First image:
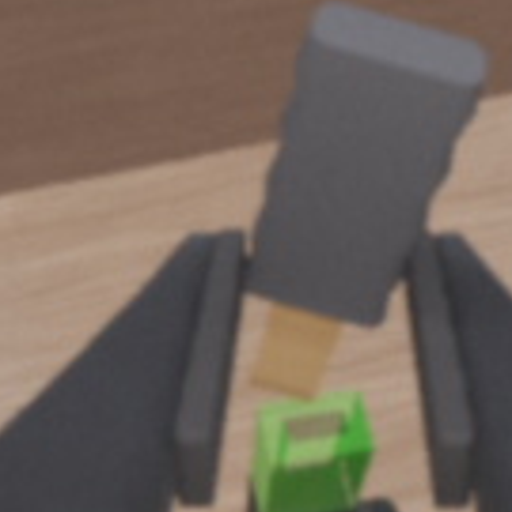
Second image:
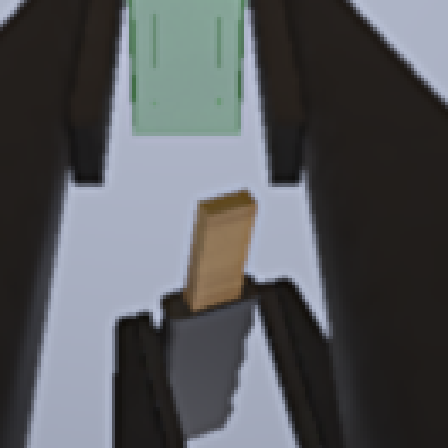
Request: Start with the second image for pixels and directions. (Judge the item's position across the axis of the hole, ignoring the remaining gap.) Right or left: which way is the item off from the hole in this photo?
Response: It's off to the right.
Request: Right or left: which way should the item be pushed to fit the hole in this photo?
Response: It should be pushed to the left.
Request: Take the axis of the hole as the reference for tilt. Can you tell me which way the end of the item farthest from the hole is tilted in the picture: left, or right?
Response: Left
